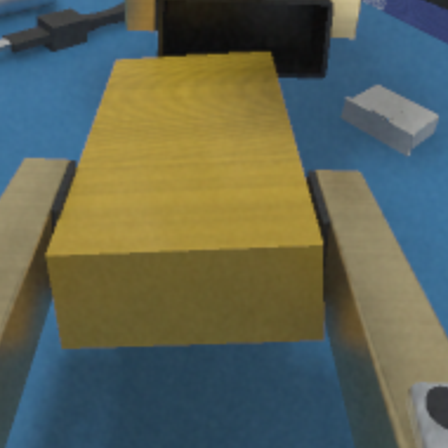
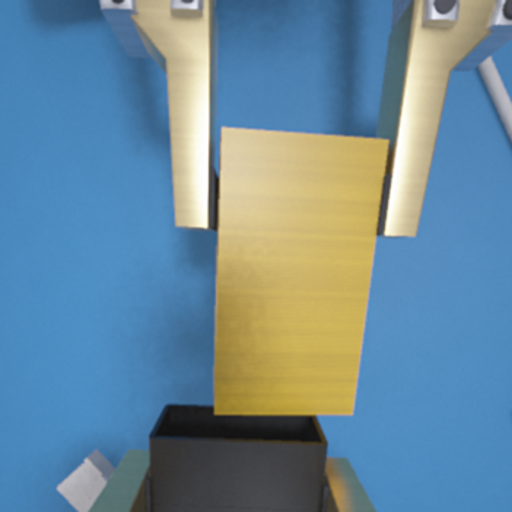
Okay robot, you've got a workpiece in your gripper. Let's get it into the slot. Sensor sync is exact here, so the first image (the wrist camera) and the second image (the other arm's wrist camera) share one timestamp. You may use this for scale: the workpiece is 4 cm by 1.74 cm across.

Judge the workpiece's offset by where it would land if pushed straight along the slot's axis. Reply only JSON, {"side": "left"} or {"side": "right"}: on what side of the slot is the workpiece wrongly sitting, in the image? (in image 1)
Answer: {"side": "left"}
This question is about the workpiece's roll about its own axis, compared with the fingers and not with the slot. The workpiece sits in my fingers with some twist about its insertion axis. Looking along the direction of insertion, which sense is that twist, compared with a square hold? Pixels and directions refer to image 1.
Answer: Counterclockwise
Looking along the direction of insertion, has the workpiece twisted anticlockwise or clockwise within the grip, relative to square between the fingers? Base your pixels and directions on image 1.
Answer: anticlockwise
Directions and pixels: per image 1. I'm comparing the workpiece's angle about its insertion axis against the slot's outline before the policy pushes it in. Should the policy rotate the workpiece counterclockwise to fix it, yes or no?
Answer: No.
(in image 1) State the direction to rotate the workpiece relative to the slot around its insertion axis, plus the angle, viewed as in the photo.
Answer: clockwise, 6°
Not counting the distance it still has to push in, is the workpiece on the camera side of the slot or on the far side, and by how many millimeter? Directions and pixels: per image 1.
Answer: On the far side, 12.6 mm.
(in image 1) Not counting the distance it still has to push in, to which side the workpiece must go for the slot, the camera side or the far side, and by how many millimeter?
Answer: To the camera side, 12.6 mm.
